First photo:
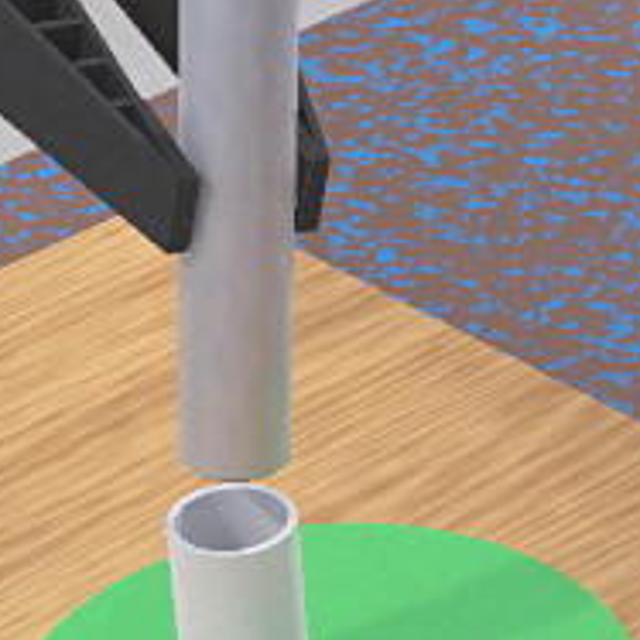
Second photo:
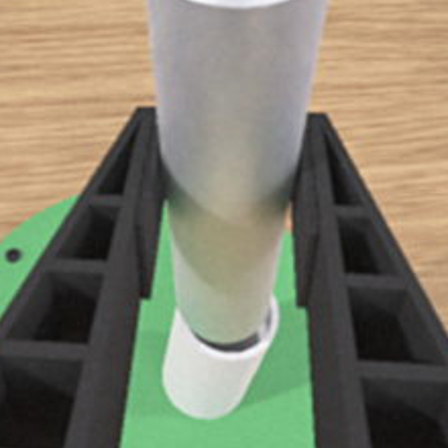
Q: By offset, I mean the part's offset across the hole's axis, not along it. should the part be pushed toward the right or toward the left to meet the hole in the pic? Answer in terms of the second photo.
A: toward the right
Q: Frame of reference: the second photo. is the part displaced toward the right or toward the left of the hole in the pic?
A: toward the left
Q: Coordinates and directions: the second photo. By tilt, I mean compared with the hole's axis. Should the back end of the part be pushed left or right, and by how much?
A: Right, 6.1°
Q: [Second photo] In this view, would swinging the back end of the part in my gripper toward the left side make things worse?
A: Yes
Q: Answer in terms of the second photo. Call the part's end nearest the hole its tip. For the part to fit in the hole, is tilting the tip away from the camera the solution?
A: No
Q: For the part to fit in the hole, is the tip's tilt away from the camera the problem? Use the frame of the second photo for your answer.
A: Yes
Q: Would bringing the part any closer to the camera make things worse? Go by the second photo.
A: Yes
